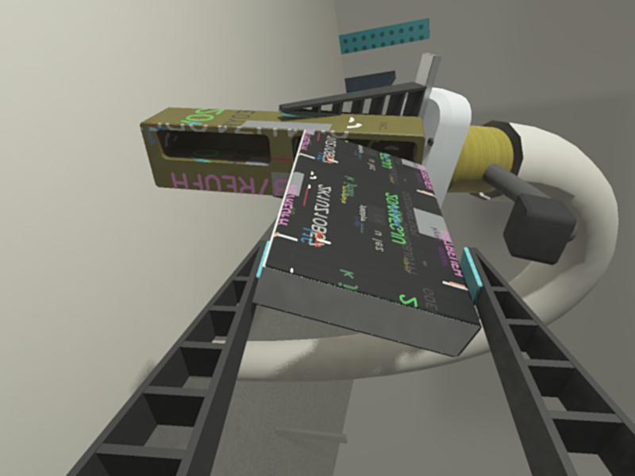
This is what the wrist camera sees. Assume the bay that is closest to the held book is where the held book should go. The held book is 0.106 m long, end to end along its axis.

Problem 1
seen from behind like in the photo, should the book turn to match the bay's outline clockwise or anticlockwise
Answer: anticlockwise

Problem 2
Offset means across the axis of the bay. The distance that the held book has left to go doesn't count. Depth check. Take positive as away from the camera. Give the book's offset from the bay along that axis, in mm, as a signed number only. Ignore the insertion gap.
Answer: -1.6

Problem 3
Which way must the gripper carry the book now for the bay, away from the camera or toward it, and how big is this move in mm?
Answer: Away from the camera, 1.6 mm.

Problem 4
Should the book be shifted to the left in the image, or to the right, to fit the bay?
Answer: It should be shifted to the left.

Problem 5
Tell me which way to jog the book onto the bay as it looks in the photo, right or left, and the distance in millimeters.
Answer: Left, 5.5 millimeters

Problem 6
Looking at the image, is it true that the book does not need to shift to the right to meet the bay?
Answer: Yes

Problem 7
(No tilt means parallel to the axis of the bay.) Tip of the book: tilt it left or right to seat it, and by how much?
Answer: Right by 6°

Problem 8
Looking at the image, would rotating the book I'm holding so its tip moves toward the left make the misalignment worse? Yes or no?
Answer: Yes

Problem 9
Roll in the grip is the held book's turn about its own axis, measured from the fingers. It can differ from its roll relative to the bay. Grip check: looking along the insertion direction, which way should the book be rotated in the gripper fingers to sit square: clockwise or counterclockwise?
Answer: Counterclockwise

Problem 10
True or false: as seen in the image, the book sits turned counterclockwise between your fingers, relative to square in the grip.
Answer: False

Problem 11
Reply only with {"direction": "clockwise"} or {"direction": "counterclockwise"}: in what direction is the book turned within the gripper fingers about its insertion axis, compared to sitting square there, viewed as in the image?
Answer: {"direction": "clockwise"}
